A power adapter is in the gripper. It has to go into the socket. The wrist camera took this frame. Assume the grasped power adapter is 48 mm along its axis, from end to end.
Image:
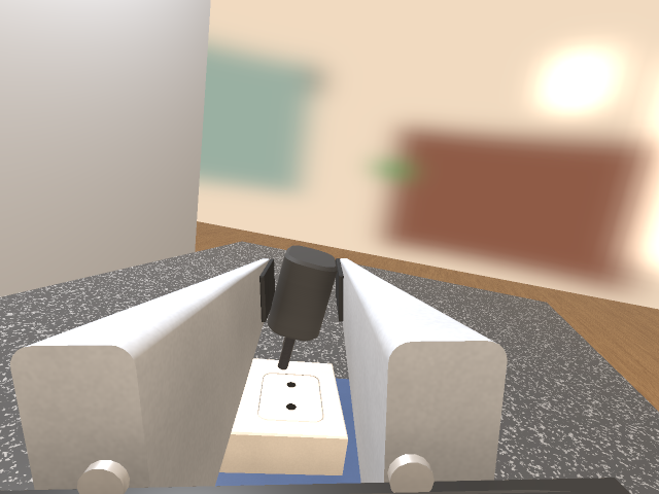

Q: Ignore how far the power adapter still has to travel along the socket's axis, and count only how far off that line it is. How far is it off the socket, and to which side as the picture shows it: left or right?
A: 5.5 mm to the left

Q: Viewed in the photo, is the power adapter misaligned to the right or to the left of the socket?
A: Left

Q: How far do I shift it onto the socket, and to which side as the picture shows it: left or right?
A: 5.5 mm to the right

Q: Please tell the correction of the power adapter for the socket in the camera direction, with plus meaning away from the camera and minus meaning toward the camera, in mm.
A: +21.6 mm

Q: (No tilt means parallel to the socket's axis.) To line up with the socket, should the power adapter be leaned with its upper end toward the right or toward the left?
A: Its upper end should be leaned toward the left.

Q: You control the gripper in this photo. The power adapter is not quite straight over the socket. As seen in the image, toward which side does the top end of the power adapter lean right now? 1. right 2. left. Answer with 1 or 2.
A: 1

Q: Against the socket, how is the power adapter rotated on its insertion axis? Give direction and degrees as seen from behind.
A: Clockwise 5°

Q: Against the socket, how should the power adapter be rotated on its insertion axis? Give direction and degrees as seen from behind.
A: Anticlockwise 5°

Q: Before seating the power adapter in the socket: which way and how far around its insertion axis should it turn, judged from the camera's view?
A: counterclockwise 5°
